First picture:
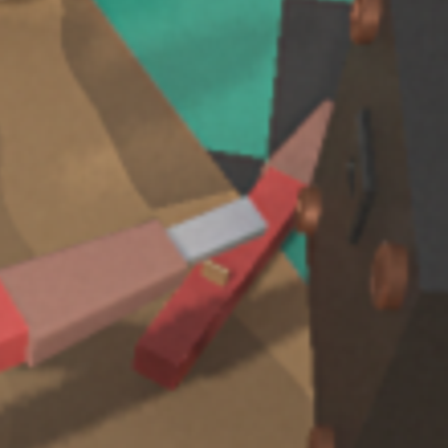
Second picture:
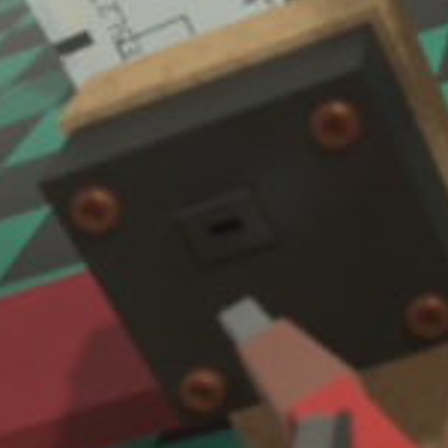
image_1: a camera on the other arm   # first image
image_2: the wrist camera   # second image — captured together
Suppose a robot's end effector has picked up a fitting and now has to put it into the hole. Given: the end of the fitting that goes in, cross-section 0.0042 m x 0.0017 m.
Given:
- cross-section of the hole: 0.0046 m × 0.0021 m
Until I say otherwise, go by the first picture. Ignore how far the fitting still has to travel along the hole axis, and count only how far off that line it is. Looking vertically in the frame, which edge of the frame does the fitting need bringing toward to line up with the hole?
The top edge
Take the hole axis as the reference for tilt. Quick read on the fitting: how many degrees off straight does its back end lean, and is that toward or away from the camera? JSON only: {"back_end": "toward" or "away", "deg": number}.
{"back_end": "toward", "deg": 21.4}
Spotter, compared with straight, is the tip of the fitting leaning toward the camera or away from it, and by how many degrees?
Away from the camera, 21.4°
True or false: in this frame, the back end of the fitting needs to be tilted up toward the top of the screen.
True
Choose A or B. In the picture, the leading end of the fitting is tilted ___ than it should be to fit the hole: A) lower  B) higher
B
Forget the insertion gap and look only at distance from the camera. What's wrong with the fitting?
Too far from the camera.
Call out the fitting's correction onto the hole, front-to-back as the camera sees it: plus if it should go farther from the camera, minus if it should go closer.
-5.1 mm
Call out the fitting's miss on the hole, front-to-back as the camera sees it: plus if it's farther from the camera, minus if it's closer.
+5.1 mm
